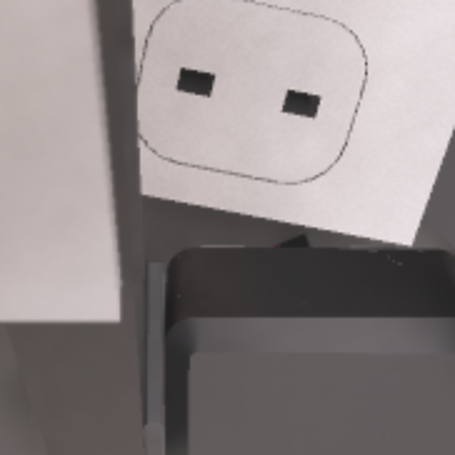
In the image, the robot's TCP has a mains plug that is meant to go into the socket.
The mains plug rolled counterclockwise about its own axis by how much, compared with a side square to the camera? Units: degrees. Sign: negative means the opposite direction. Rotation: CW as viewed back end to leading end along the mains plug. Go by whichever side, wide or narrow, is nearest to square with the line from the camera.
-12
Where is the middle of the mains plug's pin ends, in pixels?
(296, 255)
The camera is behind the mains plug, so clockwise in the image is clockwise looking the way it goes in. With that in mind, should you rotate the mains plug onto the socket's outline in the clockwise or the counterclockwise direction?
Rotate it in the clockwise direction.
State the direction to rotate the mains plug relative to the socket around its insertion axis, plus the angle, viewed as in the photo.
clockwise, 12°
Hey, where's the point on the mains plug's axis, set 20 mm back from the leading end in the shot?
(309, 324)
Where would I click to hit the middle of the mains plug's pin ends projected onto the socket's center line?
(275, 272)
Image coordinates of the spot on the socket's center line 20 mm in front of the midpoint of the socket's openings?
(254, 131)
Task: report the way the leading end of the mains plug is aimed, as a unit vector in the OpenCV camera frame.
[0.01, -0.54, 0.84]
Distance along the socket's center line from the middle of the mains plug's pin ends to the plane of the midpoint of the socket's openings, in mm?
74.9 mm
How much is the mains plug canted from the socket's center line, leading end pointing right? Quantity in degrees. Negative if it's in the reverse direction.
0
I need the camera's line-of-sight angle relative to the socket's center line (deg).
21
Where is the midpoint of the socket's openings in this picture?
(248, 93)
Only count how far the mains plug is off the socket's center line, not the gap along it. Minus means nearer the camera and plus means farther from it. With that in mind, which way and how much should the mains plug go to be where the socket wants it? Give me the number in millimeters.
+2.2 mm
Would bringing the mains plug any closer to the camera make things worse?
Yes
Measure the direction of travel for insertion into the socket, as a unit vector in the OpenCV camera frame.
[0.00, -0.55, 0.84]
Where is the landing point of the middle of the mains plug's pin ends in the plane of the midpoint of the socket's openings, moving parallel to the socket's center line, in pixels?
(264, 79)
